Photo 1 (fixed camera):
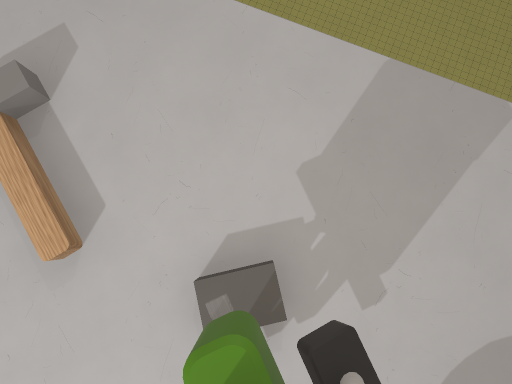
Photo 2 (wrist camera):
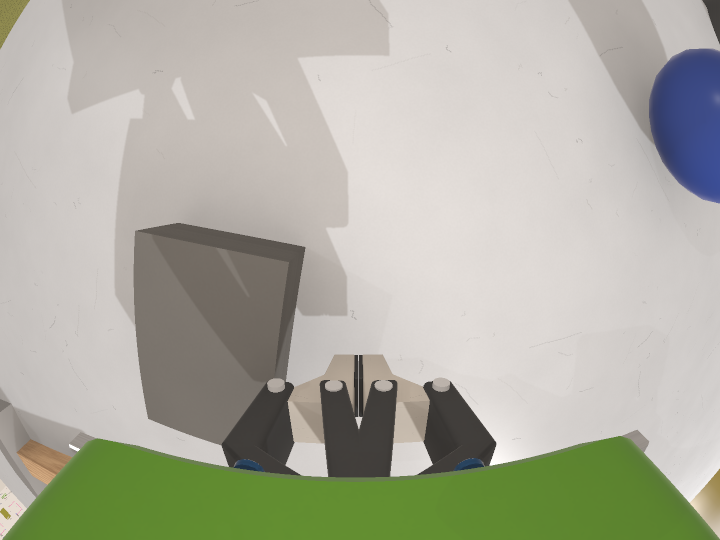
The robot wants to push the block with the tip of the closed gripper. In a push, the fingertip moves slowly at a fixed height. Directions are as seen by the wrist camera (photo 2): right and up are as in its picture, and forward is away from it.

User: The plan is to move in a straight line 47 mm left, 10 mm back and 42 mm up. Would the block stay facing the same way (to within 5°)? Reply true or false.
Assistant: false

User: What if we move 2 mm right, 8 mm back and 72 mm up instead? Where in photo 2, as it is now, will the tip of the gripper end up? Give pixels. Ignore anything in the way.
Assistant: (365, 148)
